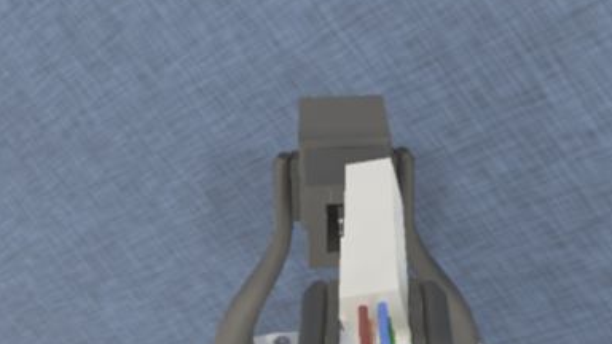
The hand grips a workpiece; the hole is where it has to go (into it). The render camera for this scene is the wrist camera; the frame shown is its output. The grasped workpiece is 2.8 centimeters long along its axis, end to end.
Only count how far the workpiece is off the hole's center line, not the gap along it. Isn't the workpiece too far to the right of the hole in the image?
Yes
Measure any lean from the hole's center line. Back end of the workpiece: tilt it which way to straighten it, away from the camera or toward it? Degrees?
Toward the camera, 7°
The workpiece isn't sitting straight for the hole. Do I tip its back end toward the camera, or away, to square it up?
Toward
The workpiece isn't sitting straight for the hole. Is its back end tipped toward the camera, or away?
Away
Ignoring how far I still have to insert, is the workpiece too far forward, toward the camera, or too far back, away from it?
It's too far forward.
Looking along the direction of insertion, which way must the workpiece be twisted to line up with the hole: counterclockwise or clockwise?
clockwise
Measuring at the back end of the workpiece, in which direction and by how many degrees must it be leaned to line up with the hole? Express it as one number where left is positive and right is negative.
-5°
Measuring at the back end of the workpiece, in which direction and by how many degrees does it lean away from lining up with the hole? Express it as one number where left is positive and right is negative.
+5°
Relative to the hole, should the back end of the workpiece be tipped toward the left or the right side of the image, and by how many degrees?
Toward the right side, 5 degrees
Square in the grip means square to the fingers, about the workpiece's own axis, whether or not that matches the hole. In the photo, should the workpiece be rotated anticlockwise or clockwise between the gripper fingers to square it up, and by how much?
It should be rotated 11° clockwise between the fingers.
